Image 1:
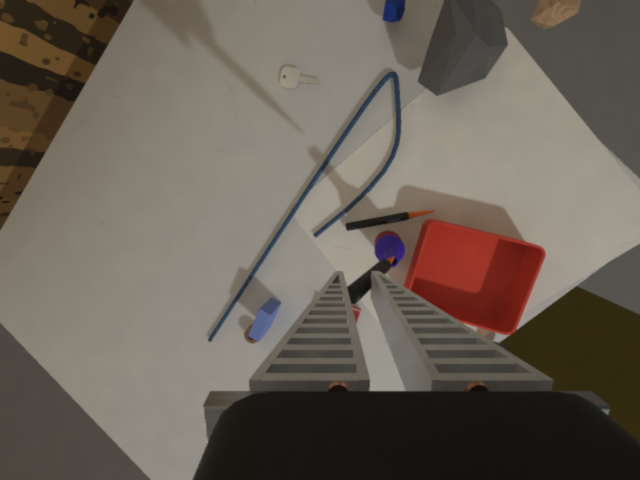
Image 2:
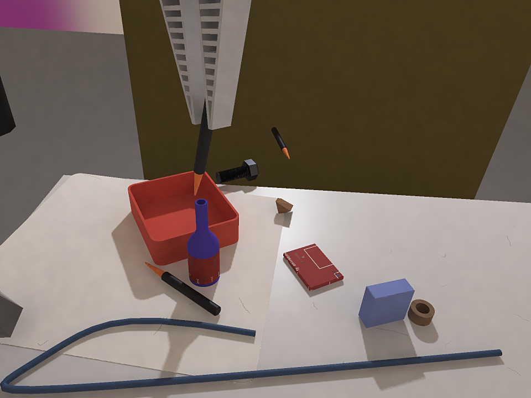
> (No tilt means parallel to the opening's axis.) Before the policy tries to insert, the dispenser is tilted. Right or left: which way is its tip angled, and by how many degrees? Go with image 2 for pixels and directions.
Left, 9.0 degrees
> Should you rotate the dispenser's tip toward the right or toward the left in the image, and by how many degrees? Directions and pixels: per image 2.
Toward the right, 9.0°
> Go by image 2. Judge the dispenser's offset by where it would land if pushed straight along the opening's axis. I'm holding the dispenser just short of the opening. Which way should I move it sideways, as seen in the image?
Right.
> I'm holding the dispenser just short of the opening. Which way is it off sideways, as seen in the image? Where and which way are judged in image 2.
Left.
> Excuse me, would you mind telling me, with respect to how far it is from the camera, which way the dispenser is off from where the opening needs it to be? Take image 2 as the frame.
Too near the camera
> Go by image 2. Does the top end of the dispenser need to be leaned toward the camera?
No
